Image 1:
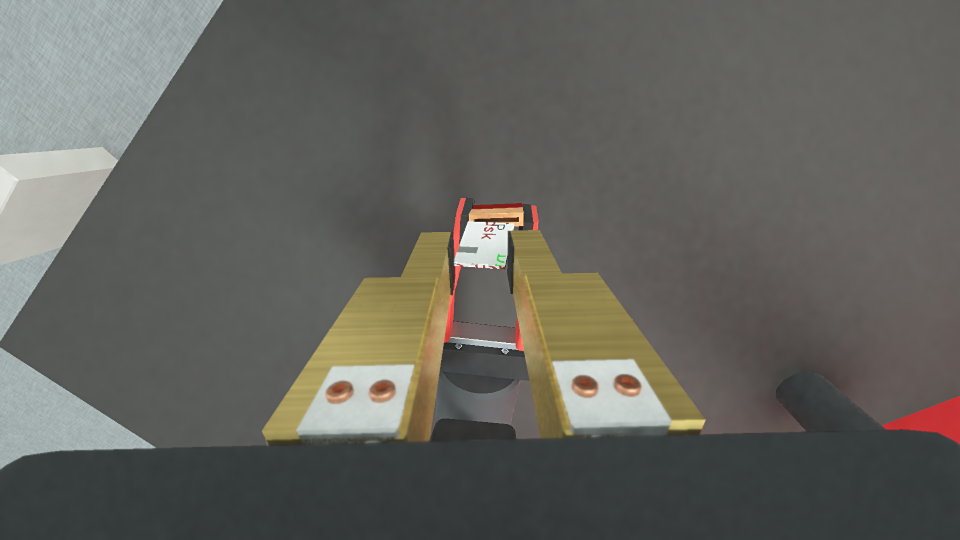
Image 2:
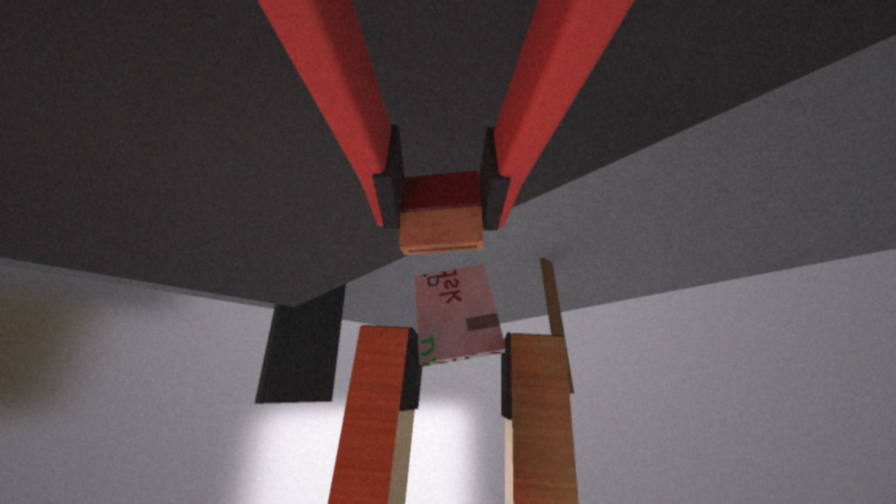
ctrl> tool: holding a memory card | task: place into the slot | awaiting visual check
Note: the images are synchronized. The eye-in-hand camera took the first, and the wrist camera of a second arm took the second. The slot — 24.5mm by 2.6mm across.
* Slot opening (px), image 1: (496, 220)
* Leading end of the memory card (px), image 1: (491, 223)
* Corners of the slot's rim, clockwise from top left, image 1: (473, 218), (518, 217), (519, 221), (473, 223)
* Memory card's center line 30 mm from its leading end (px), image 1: (479, 263)
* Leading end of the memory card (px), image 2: (449, 271)
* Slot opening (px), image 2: (442, 249)
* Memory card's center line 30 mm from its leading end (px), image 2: (462, 351)
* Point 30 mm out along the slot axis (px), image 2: (444, 335)
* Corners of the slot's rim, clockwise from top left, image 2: (407, 250), (476, 245), (477, 247), (409, 252)
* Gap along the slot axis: 8.6 mm
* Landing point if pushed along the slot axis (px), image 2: (448, 248)
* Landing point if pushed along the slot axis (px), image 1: (491, 220)
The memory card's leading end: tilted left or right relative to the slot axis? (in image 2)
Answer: Left
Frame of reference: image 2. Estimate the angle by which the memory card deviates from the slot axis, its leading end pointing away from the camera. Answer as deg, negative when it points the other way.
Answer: 24
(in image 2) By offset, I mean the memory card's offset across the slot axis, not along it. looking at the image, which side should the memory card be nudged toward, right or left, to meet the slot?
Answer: left
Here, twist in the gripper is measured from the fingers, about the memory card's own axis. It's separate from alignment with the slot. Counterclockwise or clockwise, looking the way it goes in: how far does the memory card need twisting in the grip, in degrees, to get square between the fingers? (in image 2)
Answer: clockwise, 4 degrees
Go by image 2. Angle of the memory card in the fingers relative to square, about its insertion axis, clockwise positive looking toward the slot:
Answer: -4°
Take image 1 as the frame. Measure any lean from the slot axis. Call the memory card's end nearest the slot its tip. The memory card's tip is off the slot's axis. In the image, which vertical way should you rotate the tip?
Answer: Down
